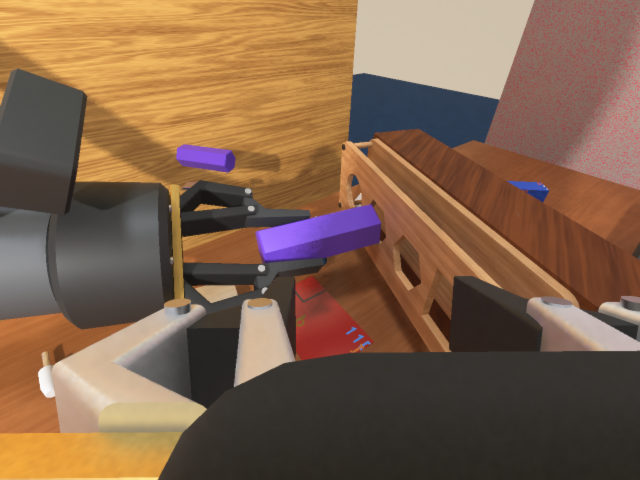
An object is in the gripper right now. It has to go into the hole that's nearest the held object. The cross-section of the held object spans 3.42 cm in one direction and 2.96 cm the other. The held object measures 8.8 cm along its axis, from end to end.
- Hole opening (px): (375, 223)
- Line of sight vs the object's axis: 64 deg
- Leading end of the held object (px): (371, 223)
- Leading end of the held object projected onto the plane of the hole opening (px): (375, 223)
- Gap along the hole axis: 3 mm
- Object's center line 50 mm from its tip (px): (311, 239)

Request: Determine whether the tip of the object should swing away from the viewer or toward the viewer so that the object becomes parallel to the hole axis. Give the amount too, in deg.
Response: Toward, 3 deg

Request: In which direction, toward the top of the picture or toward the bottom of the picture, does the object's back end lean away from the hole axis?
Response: Down

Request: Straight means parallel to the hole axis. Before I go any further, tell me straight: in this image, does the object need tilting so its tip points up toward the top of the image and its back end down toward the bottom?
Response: No
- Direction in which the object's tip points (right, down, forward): [0.94, -0.24, 0.25]
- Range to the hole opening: 24.0 cm

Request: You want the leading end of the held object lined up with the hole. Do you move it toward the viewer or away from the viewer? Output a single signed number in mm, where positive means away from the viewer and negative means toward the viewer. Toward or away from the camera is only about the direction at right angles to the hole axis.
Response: -1

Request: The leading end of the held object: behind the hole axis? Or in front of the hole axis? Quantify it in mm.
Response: Behind, 1 mm
